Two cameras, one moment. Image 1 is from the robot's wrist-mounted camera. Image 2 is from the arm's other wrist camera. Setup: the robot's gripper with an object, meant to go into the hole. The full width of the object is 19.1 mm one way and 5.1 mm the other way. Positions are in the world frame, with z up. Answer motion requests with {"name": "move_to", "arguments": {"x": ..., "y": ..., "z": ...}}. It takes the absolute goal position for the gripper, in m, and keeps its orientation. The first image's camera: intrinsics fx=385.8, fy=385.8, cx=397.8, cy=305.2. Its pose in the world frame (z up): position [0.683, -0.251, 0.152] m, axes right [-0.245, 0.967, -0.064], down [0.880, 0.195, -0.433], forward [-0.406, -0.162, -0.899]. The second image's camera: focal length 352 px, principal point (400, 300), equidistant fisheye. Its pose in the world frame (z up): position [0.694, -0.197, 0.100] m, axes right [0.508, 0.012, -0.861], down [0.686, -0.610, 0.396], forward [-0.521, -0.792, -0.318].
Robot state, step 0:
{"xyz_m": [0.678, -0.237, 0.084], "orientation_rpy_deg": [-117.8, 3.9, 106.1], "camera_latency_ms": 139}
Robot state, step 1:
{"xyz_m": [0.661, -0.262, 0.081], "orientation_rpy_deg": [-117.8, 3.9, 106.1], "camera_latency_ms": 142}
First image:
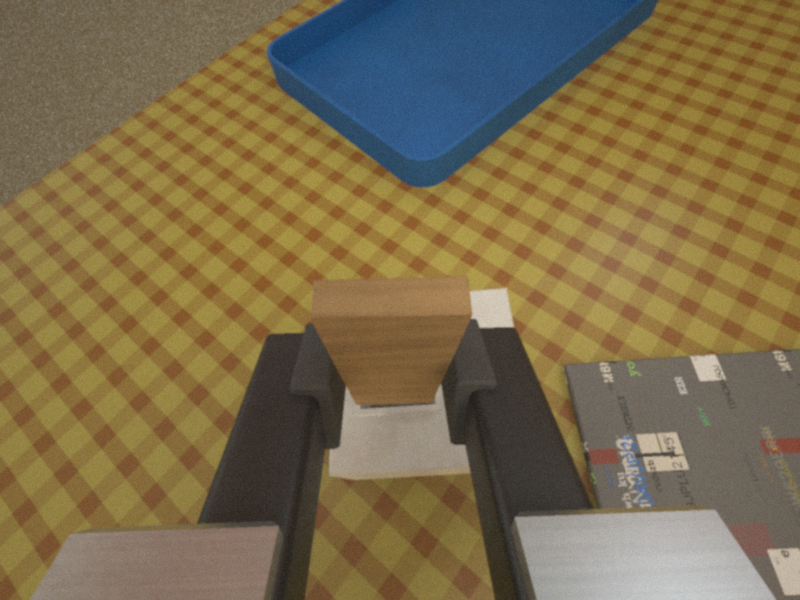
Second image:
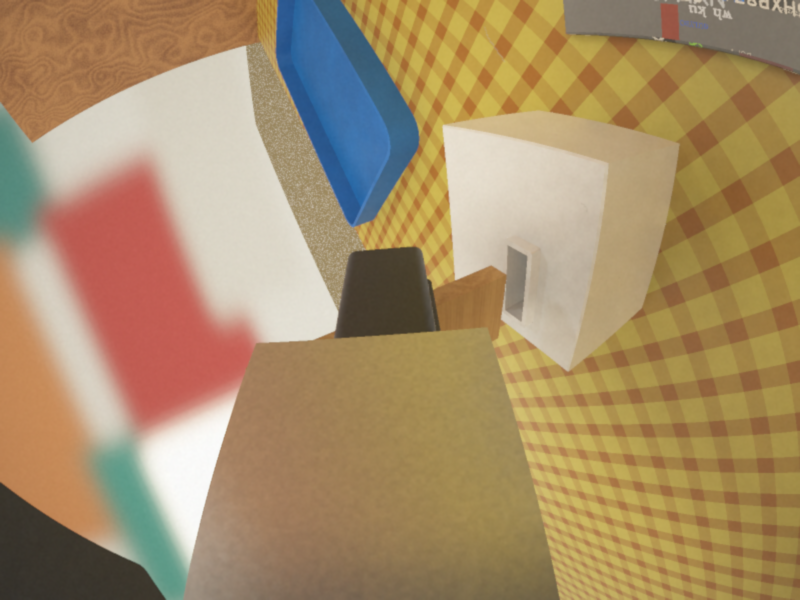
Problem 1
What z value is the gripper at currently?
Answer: 0.081
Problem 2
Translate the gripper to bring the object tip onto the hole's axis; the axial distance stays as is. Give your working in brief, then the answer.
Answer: Now at [0.661, -0.262, 0.081]
Move by [-0.002, 0.000, 0.000]
x: 0.661 - 0.002 = 0.659
y: -0.262 + 0.000 = -0.262
z: 0.081 + 0.000 = 0.081
So: {"name": "move_to", "arguments": {"x": 0.659, "y": -0.262, "z": 0.081}}
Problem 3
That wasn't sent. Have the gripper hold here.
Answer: {"name": "move_to", "arguments": {"x": 0.661, "y": -0.262, "z": 0.081}}
